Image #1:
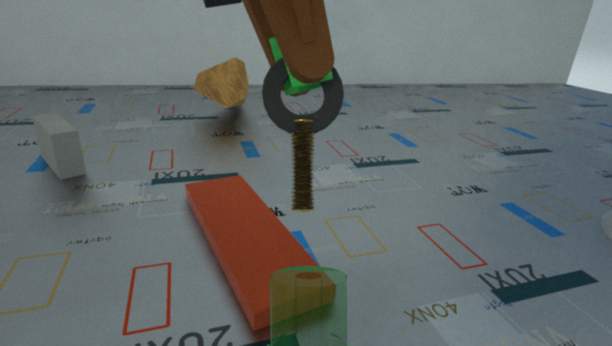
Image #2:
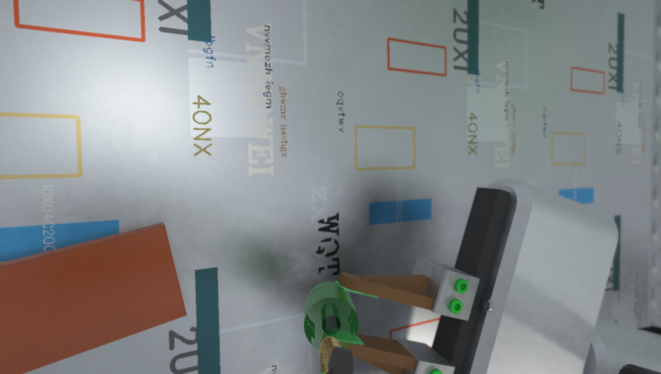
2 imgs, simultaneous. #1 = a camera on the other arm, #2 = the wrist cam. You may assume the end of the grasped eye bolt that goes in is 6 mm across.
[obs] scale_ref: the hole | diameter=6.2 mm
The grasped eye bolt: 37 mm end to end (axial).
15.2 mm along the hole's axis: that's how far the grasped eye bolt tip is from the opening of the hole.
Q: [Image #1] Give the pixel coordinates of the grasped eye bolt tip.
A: (302, 210)
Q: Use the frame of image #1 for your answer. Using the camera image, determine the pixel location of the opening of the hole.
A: (308, 275)
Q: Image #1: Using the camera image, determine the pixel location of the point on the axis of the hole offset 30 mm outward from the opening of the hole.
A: (308, 148)
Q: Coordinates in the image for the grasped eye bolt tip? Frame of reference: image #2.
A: (330, 346)
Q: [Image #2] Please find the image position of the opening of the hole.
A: (331, 325)
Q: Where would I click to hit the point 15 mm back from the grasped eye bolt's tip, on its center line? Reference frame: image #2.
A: (332, 369)
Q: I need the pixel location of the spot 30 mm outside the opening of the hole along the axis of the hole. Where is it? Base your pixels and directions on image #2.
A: (336, 364)
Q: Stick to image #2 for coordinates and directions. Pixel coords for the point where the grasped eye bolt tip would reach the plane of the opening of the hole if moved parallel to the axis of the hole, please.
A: (328, 328)
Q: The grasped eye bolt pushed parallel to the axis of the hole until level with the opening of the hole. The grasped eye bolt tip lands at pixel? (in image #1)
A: (302, 274)
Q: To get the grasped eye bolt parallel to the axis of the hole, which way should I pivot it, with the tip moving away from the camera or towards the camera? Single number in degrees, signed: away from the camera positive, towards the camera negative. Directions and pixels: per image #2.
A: 0
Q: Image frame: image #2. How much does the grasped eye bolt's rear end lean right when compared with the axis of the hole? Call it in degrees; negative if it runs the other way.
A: 0
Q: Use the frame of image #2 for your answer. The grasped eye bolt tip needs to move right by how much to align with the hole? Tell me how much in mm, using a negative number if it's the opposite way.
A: +1
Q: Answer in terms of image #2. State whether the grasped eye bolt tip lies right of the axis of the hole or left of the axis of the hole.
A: Left
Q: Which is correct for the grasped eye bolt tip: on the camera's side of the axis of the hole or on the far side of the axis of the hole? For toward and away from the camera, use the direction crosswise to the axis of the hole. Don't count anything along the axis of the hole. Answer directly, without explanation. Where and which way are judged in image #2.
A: Far side
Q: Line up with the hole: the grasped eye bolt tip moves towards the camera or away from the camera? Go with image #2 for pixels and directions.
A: Towards
